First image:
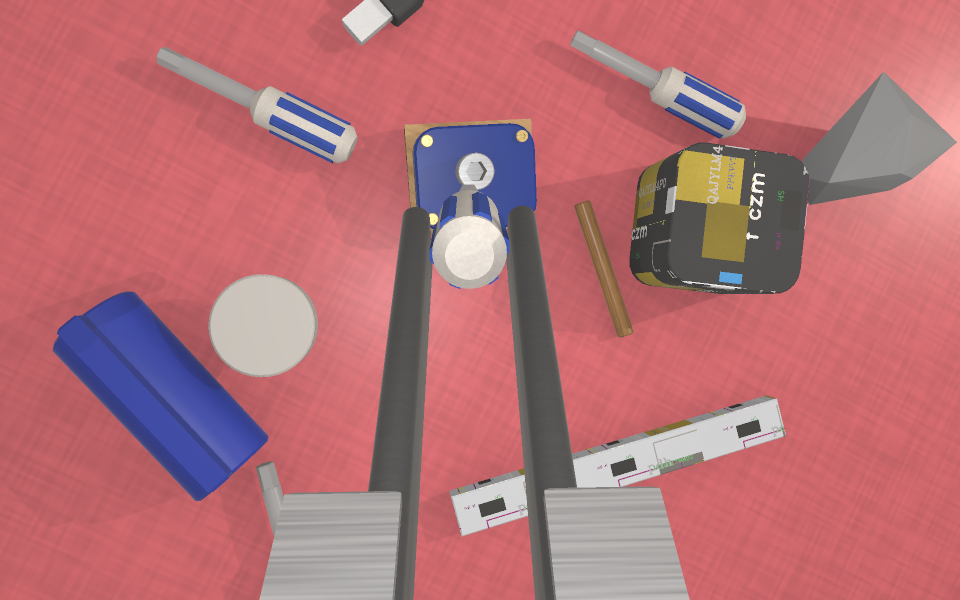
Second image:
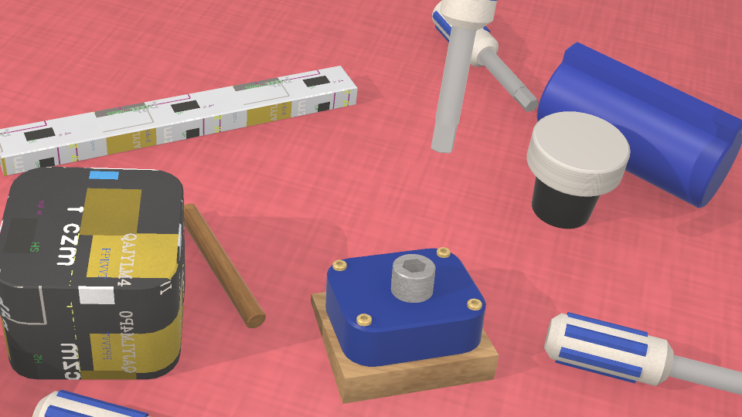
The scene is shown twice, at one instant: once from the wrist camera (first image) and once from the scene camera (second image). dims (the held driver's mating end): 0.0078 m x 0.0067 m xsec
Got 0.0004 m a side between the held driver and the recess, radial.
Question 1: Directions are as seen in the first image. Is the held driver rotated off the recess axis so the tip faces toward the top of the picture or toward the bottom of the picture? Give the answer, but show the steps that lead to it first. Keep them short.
Tip at [468, 194]
50 mm back along its center line: [469, 223]
If it were straight, that would be at [491, 199]
The difference has a component of 23.9 px toward the bottom of the picture
At about 3.71 px/mm, that's 23.9 / 3.71 = 6.4 mm
Its tail end leans asin(6.4 / 50) = 7° that way, so its tip points toward the top of the picture
Final answer: Up
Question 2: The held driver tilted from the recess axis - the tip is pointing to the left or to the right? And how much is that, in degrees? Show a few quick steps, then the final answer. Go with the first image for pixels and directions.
Tip at [468, 194]
50 mm back along its center line: [469, 223]
If it were straight, that would be at [491, 199]
The difference has a component of 22.0 px to the left
At about 3.65 px/mm, that's 22.0 / 3.65 = 6.0 mm
Its tail end leans asin(6.0 / 50) = 7° that way, so its tip points to the right
Final answer: 7° right
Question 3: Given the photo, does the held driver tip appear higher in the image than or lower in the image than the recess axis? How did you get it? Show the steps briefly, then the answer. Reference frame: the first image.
Tip at [468, 194], recess at [476, 171]
Gap along the axis ≈ 40.5 mm
Pushed straight in, it lands at [456, 191]
Its miss has a component of 19.9 px toward the bottom of the picture
Scale that way ≈ 2.54 px/mm
Offset = 19.9 / 2.54 = 7.8 mm
Final answer: Lower
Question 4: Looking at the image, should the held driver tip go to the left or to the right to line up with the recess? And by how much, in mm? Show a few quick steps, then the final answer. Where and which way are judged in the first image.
Tip at [468, 194], recess at [476, 171]
Gap along the axis ≈ 40.5 mm
Pushed straight in, it lands at [456, 191]
Its miss has a component of 20.3 px to the left
Scale that way ≈ 2.49 px/mm
Offset = 20.3 / 2.49 = 8.2 mm
Final answer: 8.2 mm right
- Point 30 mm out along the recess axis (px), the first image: [487, 171]
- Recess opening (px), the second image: [414, 265]
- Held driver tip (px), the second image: [441, 149]
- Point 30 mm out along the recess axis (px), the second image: [421, 191]
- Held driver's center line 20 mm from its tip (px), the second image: [452, 92]
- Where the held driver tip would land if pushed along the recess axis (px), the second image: [430, 250]
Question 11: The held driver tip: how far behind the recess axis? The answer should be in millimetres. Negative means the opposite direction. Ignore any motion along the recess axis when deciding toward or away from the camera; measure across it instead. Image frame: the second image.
10.0
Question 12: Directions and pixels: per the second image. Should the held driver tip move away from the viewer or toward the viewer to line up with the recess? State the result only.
Toward
